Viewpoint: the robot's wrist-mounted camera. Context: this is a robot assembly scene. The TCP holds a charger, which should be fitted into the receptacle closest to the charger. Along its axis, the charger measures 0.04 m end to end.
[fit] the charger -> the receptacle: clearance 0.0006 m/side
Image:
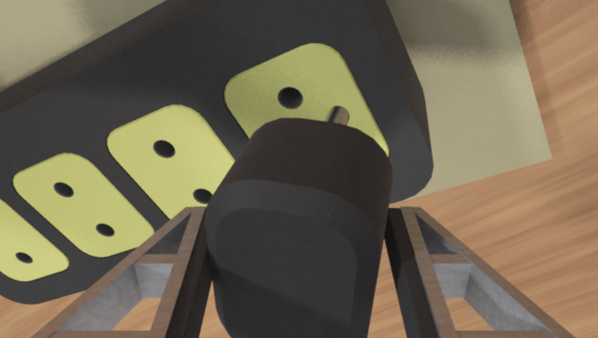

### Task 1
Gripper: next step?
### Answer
Tilt the charger's tail end 8° right and 4° away from the camera, pivoting on its tip. Turn it 28° counterclockwise, as seen from its tail end. Shift the charger 7.4 mm left and 9.8 mm away from the camera. Then guide it straight in.

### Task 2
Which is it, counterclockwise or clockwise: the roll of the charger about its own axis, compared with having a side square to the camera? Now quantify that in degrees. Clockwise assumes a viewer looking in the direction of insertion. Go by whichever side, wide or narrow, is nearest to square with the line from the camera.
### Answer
Counterclockwise, 13°

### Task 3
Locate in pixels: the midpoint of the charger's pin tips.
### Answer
(336, 154)

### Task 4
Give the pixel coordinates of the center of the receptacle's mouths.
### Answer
(308, 127)

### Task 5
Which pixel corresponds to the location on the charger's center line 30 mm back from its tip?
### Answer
(300, 253)

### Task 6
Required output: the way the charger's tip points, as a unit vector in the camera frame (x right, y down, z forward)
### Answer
[0.25, -0.56, 0.79]

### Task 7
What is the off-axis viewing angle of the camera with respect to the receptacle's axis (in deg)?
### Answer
35°

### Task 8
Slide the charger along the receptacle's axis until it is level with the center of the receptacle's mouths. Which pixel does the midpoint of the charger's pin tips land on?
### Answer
(342, 99)

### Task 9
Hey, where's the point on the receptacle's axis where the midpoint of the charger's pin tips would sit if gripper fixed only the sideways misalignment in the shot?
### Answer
(296, 184)
